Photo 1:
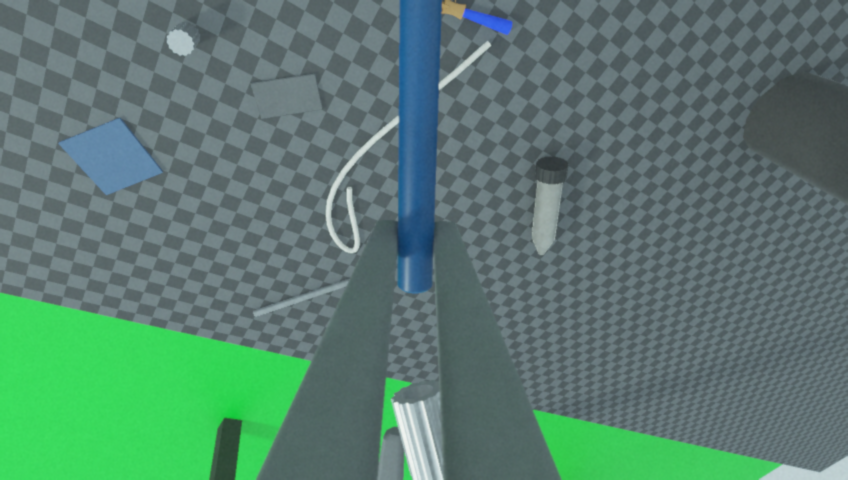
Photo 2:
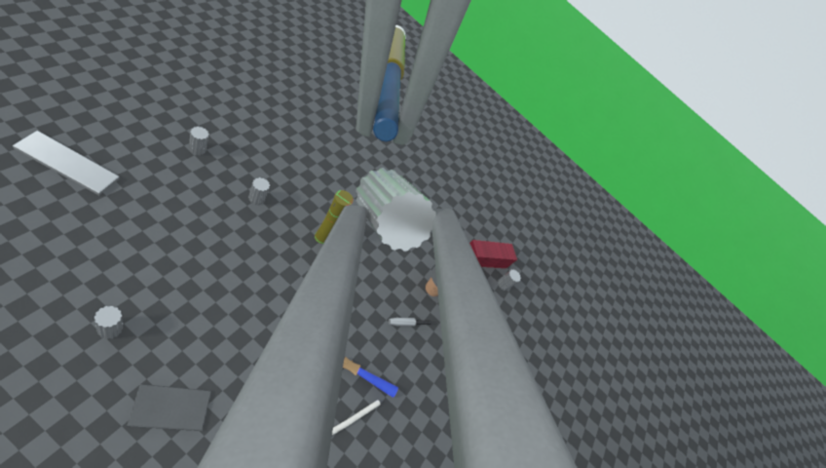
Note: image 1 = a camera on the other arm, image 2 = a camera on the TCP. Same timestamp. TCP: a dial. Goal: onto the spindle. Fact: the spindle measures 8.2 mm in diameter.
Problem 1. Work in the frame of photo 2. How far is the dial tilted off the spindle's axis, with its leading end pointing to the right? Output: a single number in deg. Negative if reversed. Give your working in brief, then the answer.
Leading end at (381, 193)
20 mm back along its center line: (404, 219)
If it were straight, that would be at (377, 236)
The difference has a component of 25.3 px to the right
At about 4.26 px/mm, that's 25.3 / 4.26 = 5.9 mm
Its back end leans asin(5.9 / 20) = 17° that way, so its leading end points to the left
Answer: -17
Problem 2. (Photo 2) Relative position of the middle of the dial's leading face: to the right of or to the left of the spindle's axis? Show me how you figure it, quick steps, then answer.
Leading end at (381, 193), spindle at (385, 130)
Gap along the axis ≈ 32.7 mm
Pushed straight on, it lands at (386, 144)
Its miss has a component of 2.1 px to the right
Scale that way ≈ 3.04 px/mm
Offset = 2.1 / 3.04 = 0.7 mm
Answer: right
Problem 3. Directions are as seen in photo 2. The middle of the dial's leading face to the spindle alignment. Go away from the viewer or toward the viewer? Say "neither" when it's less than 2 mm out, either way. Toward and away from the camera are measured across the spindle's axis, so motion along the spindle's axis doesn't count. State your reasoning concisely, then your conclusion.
Photo 2: leading end at (381, 193), spindle at (385, 130)
Photo 1: leading end at (417, 391), spindle at (414, 286)
Let g be the gap along the axis, d the offset away from photo 2's camera, and s the offset to the right in photo 2
s ≈ 0.7 mm
In photo 2 it looks 16.8 mm out along the axis: 0.38 g + 0.93 d - 0.01 s = 16.8
In photo 1 it looks 27.8 mm out along the axis: 0.91 g - 0.41 d + 0.05 s = 27.8
Solving: g = 32.6 mm, d = 4.7 mm
Answer: toward
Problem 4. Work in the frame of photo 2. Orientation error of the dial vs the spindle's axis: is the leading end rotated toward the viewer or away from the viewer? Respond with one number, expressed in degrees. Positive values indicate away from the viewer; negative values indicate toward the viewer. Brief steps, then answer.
Leading end at (381, 193)
20 mm back along its center line: (404, 219)
If it were straight, that would be at (377, 236)
The difference has a component of 15.8 px toward the viewer
At about 3.52 px/mm, that's 15.8 / 3.52 = 4.5 mm
Its back end leans asin(4.5 / 20) = 13° that way, so its leading end points away from the viewer
Answer: 13
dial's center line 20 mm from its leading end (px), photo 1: (435, 462)
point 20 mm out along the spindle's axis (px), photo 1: (413, 360)
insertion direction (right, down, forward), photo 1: [0.02, -0.95, -0.32]
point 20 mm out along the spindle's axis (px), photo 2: (382, 157)
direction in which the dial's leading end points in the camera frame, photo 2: [-0.33, -0.38, 0.87]
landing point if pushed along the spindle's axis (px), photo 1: (420, 279)
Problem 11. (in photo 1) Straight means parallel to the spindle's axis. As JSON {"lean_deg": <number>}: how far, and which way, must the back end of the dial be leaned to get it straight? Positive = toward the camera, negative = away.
{"lean_deg": -16}
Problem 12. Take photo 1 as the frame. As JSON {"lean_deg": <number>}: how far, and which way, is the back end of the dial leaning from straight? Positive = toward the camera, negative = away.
{"lean_deg": 16}
